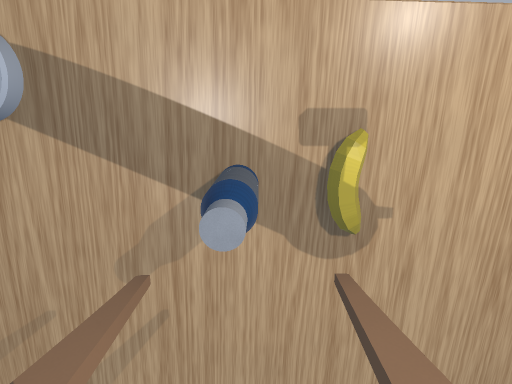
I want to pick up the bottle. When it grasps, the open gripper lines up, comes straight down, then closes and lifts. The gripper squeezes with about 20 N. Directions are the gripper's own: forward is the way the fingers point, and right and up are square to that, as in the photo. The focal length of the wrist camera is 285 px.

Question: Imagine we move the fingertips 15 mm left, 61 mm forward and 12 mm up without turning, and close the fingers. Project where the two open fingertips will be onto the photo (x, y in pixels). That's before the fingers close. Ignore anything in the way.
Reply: (160, 215) and (289, 213)

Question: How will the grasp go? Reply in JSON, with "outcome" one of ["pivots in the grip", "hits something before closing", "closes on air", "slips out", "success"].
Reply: {"outcome": "success"}

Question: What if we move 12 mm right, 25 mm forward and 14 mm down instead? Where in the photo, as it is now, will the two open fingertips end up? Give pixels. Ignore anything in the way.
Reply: (190, 278) and (343, 276)
